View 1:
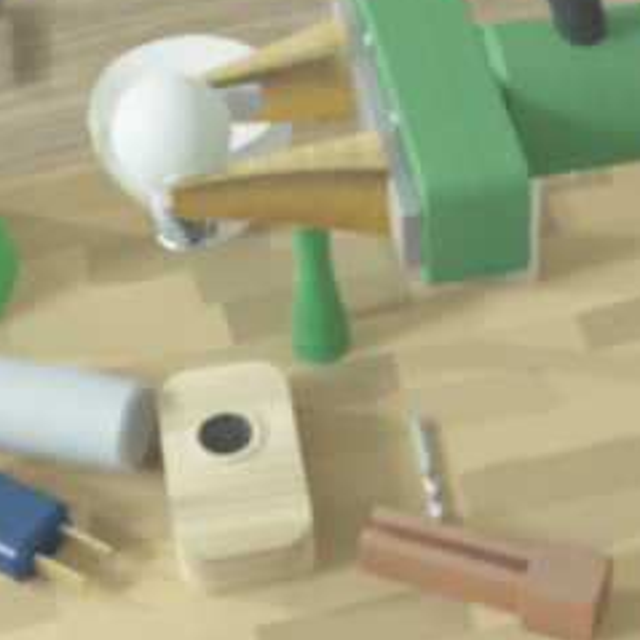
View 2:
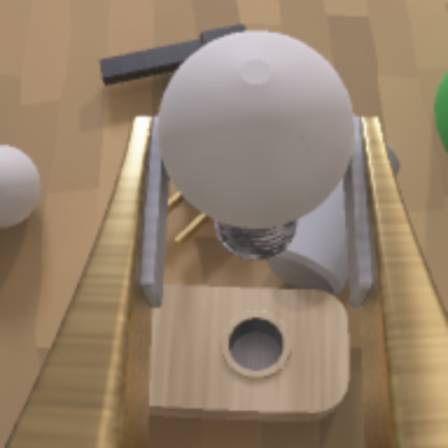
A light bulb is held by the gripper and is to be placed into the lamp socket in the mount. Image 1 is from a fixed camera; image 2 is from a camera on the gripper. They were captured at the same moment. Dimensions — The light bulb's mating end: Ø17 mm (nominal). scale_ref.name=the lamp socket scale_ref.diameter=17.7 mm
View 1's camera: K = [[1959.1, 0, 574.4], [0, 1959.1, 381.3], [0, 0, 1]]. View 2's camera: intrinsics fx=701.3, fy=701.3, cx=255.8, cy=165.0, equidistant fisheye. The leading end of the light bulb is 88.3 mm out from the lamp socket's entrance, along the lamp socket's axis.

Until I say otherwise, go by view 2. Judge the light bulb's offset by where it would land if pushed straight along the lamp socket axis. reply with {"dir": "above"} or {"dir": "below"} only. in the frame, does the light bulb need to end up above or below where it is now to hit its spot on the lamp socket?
{"dir": "below"}
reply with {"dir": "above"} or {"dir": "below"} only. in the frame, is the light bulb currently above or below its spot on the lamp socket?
{"dir": "above"}
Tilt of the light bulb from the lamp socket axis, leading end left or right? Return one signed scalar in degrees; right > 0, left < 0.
0
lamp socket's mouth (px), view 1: (225, 433)
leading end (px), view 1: (187, 230)
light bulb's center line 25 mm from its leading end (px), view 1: (177, 163)
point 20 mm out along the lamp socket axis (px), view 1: (219, 391)
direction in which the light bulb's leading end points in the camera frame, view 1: [-0.04, 0.66, 0.75]
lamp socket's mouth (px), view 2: (256, 343)
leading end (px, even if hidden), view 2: (256, 223)
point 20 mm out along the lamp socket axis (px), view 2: (256, 326)
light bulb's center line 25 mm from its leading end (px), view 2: (256, 164)
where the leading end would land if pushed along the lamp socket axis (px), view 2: (256, 337)
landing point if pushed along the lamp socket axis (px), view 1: (218, 434)
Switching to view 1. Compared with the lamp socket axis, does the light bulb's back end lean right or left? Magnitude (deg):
0 degrees
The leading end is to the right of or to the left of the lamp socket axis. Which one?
left
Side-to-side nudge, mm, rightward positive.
2.2 mm
